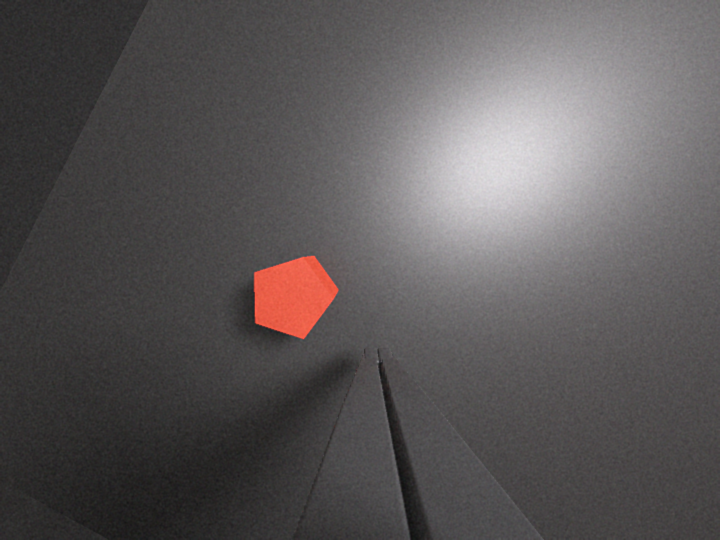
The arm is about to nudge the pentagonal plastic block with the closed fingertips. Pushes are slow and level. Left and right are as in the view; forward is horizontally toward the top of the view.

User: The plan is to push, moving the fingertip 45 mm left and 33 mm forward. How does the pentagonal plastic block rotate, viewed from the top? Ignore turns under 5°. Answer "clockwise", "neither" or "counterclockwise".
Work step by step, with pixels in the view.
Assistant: The push goes from [377, 357] to [302, 303].
In the view, it goes mostly left.
The center of mass is at [297, 293]. Projected to the push's height, it's at [292, 296].
The push's line passes through the center of mass.
Pushing left, through the center of mass, slides it with almost no turn.
Answer: neither

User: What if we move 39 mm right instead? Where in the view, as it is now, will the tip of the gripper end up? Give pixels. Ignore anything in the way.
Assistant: [442, 358]

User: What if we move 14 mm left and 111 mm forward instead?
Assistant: [353, 168]

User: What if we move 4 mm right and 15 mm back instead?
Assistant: [383, 381]

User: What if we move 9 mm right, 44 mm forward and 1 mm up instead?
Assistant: [393, 285]

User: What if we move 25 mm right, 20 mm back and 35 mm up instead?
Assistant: [435, 429]

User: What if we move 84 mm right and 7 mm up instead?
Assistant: [523, 363]

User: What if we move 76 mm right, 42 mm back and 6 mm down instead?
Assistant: [496, 418]
